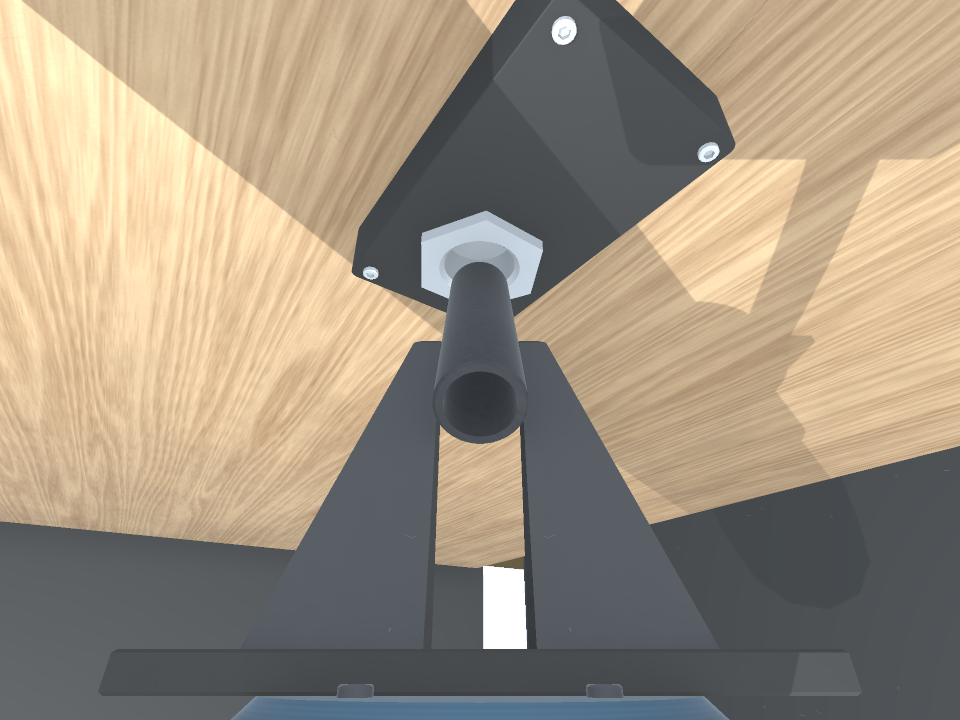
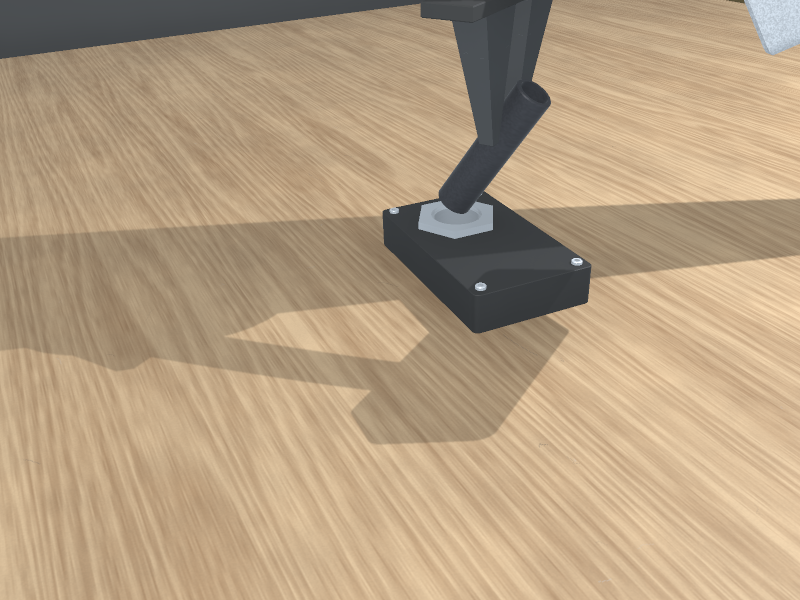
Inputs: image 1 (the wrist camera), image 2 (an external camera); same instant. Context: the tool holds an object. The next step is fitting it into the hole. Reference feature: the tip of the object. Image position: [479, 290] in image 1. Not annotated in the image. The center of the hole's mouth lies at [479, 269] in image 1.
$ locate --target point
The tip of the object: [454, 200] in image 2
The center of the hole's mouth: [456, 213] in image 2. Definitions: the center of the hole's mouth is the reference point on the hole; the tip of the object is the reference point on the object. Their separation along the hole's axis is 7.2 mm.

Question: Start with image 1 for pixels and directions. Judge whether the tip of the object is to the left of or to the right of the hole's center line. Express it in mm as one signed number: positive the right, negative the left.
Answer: 0.0
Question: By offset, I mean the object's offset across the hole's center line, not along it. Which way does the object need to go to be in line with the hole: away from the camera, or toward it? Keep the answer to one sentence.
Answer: It needs to go toward the camera.
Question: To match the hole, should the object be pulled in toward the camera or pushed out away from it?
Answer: Pulled in
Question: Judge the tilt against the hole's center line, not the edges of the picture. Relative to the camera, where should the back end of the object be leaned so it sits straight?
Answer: Away from the camera
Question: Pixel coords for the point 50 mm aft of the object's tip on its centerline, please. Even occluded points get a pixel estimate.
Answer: [480, 356]
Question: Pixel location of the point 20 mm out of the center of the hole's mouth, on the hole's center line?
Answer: [479, 321]
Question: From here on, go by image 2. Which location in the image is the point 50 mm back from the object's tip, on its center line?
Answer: [508, 127]
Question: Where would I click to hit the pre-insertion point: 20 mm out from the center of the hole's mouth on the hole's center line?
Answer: [456, 176]
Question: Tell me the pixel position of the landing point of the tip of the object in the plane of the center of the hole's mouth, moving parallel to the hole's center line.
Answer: [454, 213]
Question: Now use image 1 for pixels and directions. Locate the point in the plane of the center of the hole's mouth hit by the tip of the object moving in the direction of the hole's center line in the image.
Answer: [479, 272]
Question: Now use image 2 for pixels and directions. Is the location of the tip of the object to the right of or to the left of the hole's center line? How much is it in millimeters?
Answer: Left, 1.2 mm
